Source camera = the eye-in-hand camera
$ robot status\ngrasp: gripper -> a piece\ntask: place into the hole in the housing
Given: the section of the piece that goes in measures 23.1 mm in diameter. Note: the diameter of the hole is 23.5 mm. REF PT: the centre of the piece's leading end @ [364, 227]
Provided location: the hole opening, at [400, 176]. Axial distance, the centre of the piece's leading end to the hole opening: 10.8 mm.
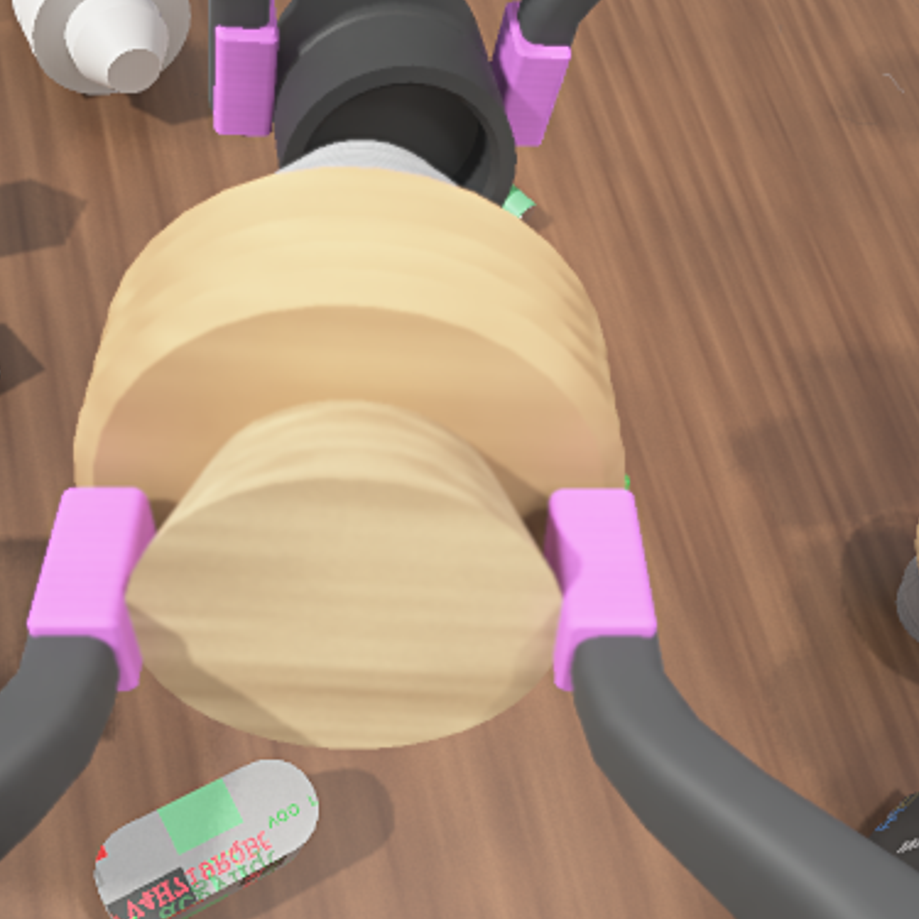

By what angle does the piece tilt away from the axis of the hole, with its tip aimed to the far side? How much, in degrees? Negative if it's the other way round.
8.1
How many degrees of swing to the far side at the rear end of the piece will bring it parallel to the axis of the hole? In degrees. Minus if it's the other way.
8.1
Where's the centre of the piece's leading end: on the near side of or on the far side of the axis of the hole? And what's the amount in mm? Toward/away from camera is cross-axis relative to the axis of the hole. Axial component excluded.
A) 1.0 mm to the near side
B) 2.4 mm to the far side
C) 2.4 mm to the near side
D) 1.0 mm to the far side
C
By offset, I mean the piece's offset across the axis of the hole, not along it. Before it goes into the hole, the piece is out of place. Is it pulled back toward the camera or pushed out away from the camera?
Pulled back
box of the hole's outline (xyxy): [306, 91, 492, 250]
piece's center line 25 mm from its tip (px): [358, 363]
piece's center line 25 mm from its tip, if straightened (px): [394, 382]
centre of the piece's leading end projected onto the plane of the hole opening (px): [353, 170]
